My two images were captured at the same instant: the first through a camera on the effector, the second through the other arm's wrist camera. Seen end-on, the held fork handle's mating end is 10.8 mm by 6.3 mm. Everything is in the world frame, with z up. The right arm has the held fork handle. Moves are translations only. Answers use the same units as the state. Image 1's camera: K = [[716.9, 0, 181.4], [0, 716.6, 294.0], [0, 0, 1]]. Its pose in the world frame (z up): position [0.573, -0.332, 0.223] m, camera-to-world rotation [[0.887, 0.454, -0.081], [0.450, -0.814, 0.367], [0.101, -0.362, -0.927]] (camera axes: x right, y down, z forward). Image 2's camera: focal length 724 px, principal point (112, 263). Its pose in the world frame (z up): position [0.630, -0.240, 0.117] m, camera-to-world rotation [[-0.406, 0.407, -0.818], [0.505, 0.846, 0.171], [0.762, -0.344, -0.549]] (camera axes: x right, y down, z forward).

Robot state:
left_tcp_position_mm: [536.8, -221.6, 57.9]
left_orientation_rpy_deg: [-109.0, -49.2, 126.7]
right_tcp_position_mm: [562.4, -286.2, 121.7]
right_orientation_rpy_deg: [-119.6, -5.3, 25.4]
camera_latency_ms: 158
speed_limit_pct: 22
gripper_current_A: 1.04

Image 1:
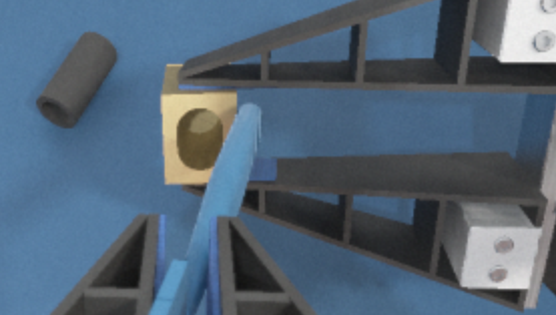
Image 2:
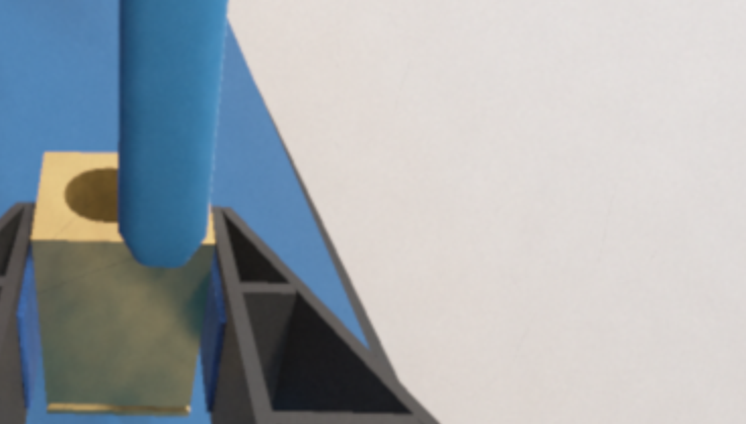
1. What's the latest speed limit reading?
22%
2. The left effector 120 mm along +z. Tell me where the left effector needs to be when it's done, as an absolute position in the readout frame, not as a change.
[536.8, -221.6, 177.9]
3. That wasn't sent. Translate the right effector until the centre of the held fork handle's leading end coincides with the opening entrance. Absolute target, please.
[552.8, -294.2, 116.1]
